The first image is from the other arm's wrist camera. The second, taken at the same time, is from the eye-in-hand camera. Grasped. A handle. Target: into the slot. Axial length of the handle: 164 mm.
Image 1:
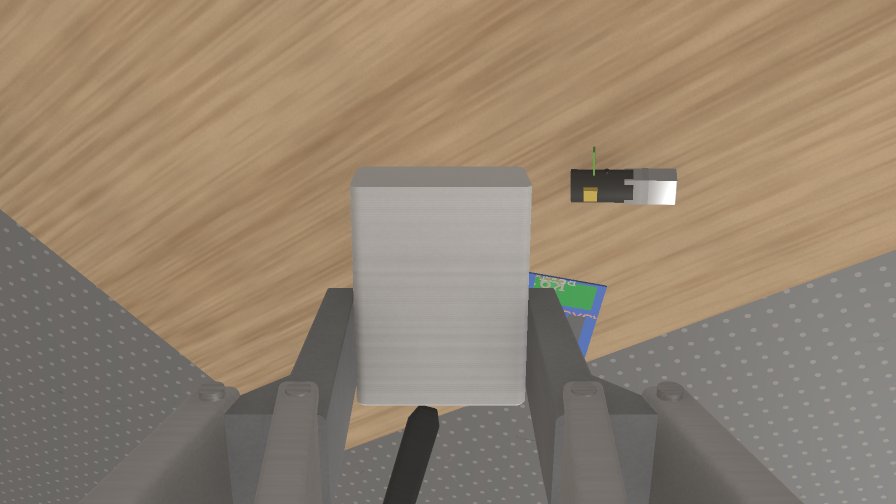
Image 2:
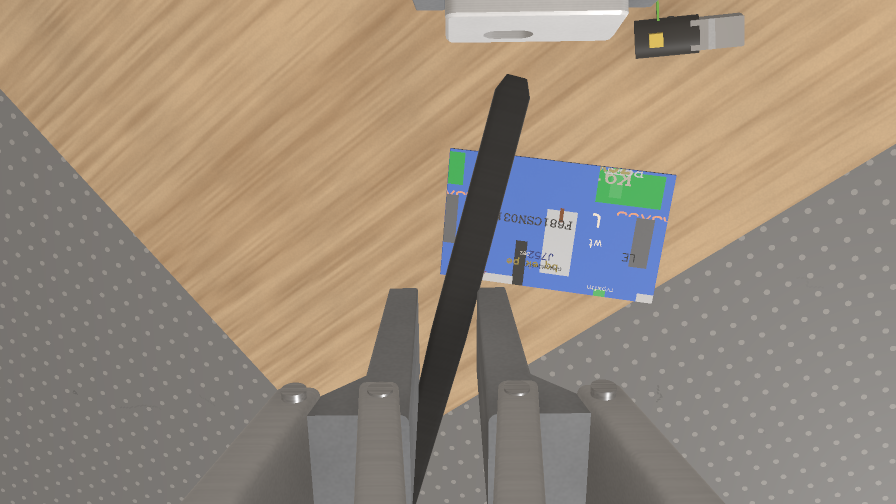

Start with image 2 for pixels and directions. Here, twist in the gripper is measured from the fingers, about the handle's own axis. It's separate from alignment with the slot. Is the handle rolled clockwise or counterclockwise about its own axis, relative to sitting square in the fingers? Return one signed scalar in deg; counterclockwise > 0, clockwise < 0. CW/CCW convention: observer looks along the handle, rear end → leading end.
0

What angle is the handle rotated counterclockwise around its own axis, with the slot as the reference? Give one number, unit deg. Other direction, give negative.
0

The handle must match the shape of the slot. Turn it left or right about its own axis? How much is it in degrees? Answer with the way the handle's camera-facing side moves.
0 deg

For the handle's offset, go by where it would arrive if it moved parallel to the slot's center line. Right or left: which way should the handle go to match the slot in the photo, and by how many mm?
Left, 1.9 mm

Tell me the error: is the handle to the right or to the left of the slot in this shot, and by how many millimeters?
To the right, 1.9 millimeters

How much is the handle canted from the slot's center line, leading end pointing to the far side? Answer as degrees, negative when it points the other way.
2

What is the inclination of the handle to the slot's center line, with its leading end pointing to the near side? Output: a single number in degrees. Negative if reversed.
-2

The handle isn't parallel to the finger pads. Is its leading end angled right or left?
Right

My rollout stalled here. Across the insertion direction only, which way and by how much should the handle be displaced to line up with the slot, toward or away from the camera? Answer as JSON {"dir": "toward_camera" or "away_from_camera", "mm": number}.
{"dir": "toward_camera", "mm": 2.2}

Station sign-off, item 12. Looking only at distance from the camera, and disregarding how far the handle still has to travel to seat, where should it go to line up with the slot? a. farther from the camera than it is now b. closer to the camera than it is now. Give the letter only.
b

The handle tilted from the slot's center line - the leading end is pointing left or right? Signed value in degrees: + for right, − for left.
15

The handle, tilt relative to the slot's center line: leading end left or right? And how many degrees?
15 deg right
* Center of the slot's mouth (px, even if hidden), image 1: (419, 378)
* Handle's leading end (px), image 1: (428, 408)
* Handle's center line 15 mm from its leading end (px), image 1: (412, 458)
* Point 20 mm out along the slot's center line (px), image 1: (420, 449)
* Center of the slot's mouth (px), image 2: (508, 34)
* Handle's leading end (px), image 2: (516, 77)
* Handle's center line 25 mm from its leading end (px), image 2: (489, 181)
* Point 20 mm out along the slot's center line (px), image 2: (509, 121)
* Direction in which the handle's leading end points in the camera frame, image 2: [0.26, -0.97, 0.03]
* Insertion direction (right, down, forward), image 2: [-0.01, -1.00, 0.02]
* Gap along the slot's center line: 9.4 mm
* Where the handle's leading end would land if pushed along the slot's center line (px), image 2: (516, 37)
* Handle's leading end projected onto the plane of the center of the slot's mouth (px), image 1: (427, 374)

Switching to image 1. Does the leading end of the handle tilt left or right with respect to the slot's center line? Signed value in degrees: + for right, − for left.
16

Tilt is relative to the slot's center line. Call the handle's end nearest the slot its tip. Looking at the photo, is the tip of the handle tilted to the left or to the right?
To the right.
